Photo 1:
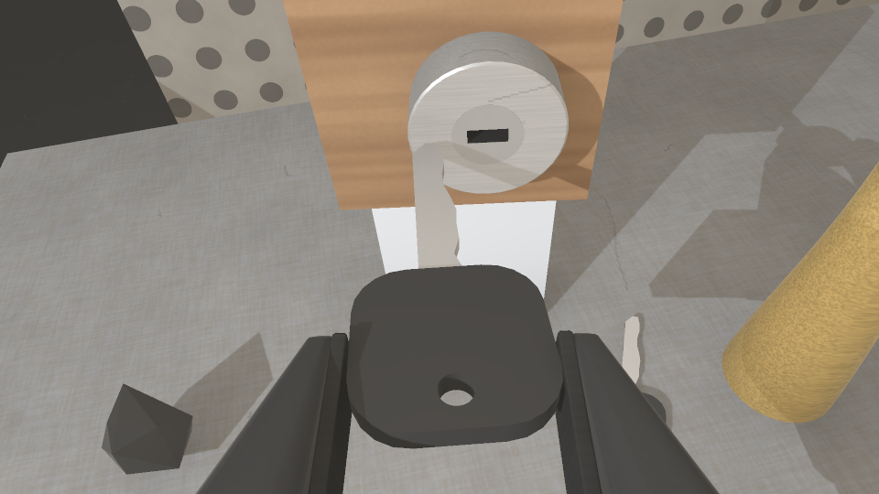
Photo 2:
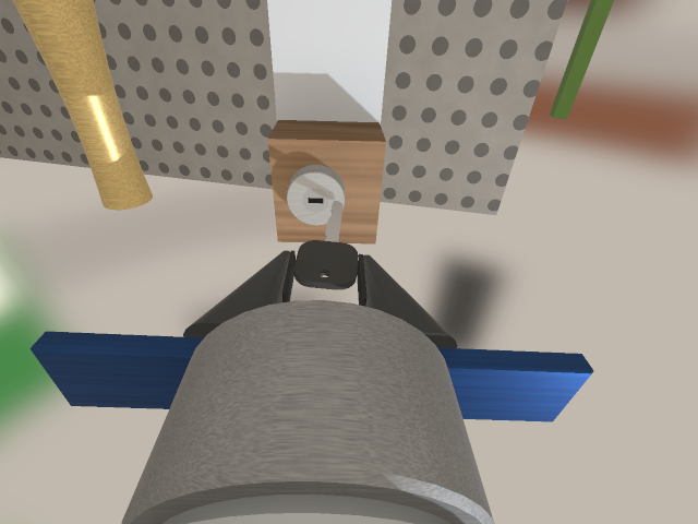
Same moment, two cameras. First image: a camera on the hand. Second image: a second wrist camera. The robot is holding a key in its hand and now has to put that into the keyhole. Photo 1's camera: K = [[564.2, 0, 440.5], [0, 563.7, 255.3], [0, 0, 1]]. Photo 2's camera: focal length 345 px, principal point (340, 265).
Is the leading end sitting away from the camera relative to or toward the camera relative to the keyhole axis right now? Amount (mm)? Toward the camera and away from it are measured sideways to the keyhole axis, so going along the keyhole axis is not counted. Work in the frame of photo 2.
toward, 0.9 mm

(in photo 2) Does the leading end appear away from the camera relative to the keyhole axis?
no

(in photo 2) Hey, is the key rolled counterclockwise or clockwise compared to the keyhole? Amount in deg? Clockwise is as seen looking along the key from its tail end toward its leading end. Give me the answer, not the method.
clockwise, 2°

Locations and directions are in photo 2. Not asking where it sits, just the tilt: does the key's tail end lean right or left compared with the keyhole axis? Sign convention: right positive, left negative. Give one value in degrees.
-4

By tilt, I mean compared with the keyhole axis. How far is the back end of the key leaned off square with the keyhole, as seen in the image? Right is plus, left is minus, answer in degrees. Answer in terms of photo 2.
-4°

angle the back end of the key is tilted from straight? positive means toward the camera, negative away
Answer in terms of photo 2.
-6°
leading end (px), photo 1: (431, 148)
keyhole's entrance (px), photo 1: (487, 136)
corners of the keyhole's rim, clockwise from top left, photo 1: (466, 130), (508, 128), (508, 141), (467, 143)
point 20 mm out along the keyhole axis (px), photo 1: (494, 218)
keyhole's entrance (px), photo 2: (315, 200)
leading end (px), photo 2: (336, 202)
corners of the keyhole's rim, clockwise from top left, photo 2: (308, 197), (323, 198), (323, 203), (308, 203)
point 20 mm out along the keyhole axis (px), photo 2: (313, 221)
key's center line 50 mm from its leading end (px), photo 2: (324, 277)
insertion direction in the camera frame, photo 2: [0.00, -0.60, 0.80]
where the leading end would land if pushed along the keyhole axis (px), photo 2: (336, 200)
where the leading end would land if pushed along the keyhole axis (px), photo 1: (431, 140)
